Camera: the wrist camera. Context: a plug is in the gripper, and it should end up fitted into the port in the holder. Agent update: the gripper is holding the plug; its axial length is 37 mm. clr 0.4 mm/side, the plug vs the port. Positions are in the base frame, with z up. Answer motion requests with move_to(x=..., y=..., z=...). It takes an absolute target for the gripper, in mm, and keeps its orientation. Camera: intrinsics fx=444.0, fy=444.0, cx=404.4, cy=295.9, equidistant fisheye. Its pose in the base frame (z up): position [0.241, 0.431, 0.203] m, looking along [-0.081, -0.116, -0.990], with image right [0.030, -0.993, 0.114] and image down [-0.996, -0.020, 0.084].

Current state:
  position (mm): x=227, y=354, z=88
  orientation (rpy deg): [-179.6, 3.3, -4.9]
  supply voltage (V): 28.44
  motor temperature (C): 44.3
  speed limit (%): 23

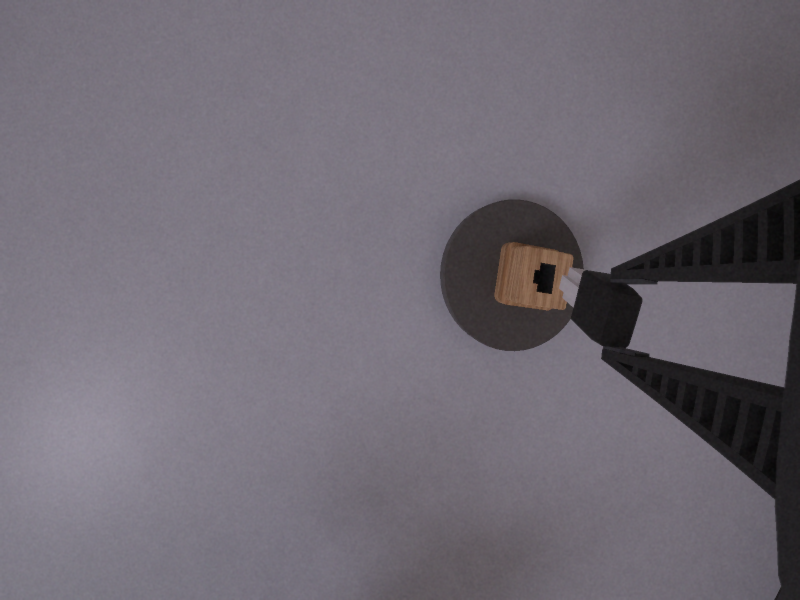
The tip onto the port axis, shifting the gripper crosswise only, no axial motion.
move_to(x=228, y=353, z=88)
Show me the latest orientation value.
[-179.6, 3.3, -4.9]
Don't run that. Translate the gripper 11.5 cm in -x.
move_to(x=112, y=354, z=88)
